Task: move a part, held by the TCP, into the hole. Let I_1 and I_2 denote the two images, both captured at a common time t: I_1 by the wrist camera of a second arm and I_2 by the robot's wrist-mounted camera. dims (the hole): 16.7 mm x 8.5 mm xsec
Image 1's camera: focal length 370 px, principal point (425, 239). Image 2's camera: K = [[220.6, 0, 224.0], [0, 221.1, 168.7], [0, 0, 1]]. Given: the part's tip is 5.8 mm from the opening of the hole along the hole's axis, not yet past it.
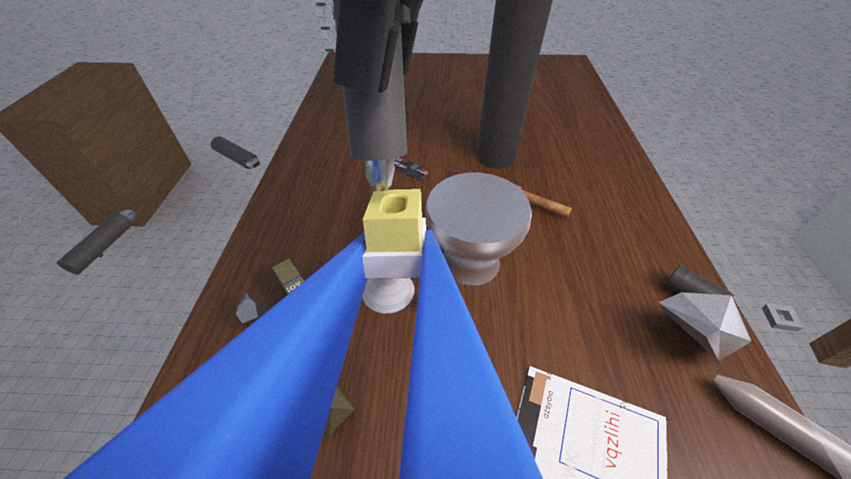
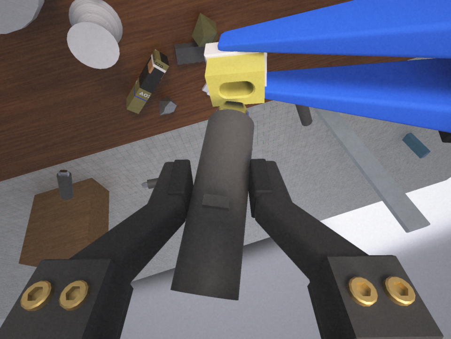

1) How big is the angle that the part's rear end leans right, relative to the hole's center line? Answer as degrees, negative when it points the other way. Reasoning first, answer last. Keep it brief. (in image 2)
Tip at (234, 105)
50 mm back along its center line: (219, 201)
If it were straight, that would be at (229, 201)
The difference has a component of 10.2 px left
At about 2.62 px/mm, that's 10.2 / 2.62 = 3.9 mm
Its rear end leans asin(3.9 / 50) = 4° that way, so its tip points right
So: -4

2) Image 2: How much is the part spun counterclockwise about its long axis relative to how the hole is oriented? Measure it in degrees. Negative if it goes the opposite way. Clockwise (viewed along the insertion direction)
-9

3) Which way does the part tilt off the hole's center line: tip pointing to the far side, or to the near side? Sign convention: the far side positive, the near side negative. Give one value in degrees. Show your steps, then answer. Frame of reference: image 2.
Tip at (234, 105)
50 mm back along its center line: (219, 201)
If it were straight, that would be at (229, 201)
The difference has a component of 0.6 px to the far side
At about 0.96 px/mm, that's 0.6 / 0.96 = 0.6 mm
Its rear end leans asin(0.6 / 50) = 1° that way, so its tip points to the near side
So: -1

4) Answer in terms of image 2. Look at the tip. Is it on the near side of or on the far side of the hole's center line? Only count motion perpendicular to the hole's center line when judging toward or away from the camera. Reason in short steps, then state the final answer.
Image 2: tip at (234, 105), hole at (236, 90)
Image 1: tip at (381, 187), hole at (394, 203)
Let g be the gap along the axis, d the offset away from image 2's camera, and s the offset to the right in image 2
s ≈ -0.8 mm
In image 2 it looks 7.1 mm out along the axis: 0.65 g + 0.76 d = 7.1
In image 1 it looks -4.0 mm across the axis (right is positive): -0.96 d - 0.27 s = -4.0
Solving: g = 5.8 mm, d = 4.4 mm
So: far side

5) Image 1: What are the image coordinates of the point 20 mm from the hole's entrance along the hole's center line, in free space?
(389, 149)

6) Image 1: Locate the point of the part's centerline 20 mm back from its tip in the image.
(377, 131)

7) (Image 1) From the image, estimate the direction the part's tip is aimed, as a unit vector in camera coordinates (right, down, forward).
[0.03, 0.91, 0.41]

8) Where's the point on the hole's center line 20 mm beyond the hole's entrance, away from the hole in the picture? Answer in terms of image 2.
(234, 121)

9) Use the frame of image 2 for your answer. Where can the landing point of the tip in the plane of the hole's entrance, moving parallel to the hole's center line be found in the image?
(234, 97)

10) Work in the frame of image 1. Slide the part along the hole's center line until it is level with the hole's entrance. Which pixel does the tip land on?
(383, 201)

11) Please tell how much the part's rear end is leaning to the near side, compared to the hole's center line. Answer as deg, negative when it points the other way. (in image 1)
-5

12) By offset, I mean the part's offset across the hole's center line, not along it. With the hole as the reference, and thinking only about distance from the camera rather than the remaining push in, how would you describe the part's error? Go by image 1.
Further from the camera than the target
